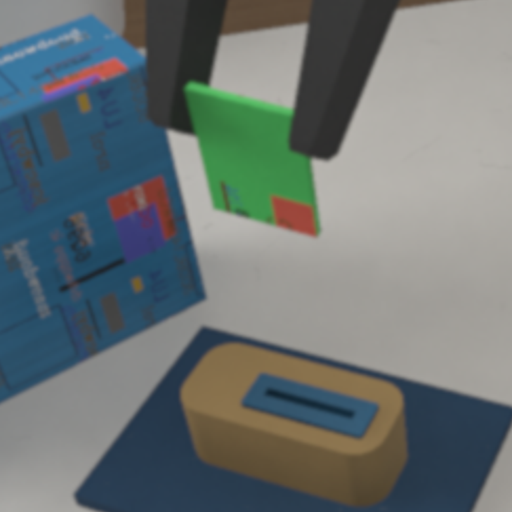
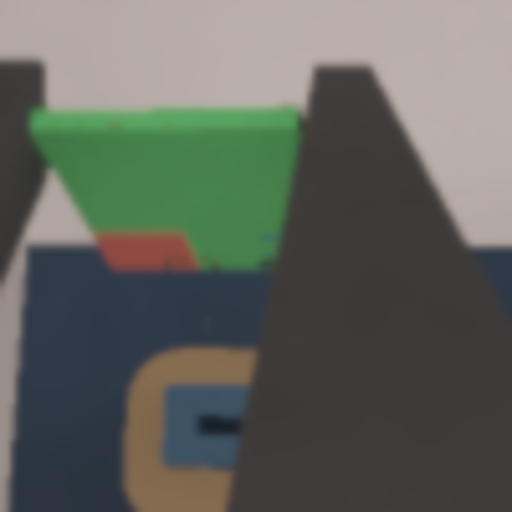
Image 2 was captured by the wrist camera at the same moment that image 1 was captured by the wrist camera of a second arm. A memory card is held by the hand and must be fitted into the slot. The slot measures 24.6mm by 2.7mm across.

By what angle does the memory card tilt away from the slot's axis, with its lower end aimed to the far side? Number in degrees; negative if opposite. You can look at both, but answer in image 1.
+7
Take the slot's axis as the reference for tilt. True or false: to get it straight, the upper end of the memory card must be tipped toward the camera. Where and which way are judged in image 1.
False
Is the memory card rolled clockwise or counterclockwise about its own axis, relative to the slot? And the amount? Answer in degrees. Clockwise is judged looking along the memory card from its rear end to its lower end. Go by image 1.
0°
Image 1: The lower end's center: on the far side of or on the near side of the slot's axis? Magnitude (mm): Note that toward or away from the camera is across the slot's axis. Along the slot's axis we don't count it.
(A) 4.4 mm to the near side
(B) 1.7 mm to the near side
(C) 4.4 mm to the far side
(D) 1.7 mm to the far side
A
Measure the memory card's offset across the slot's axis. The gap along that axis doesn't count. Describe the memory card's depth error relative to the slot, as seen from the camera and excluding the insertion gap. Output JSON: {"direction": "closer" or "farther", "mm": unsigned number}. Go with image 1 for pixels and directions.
{"direction": "closer", "mm": 4.4}
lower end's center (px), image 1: x=266, y=220
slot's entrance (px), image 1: x=309, y=403
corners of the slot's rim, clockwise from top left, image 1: x=268, y=387, x=356, y=411, x=352, y=419, x=263, y=394
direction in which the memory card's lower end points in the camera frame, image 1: [0.00, 0.61, 0.80]
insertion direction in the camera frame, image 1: [0.02, 0.70, 0.71]
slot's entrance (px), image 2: x=288, y=426
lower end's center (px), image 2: x=228, y=259
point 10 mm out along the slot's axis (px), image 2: x=280, y=411
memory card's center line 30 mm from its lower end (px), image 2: x=166, y=128
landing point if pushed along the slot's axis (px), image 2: x=286, y=390
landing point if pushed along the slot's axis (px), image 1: x=301, y=417
